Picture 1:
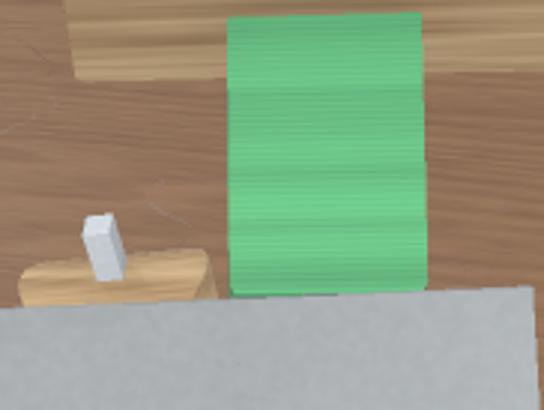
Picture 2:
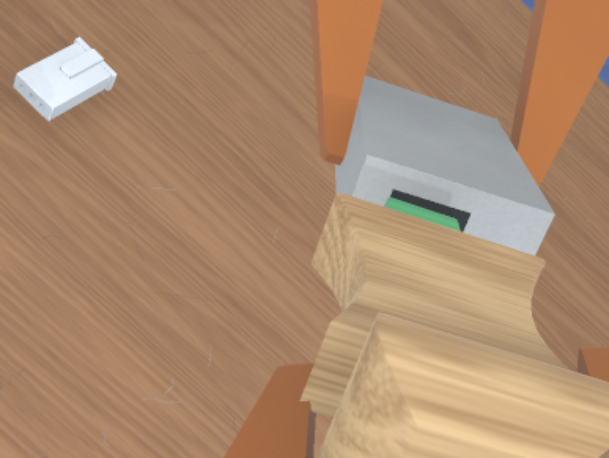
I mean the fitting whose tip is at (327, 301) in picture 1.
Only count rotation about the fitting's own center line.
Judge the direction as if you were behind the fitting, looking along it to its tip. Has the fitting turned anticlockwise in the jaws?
no

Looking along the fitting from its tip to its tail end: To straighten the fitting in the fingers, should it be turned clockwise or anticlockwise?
clockwise

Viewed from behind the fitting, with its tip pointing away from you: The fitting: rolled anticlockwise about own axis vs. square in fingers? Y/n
no

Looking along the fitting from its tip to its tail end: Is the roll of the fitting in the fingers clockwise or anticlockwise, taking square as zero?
anticlockwise
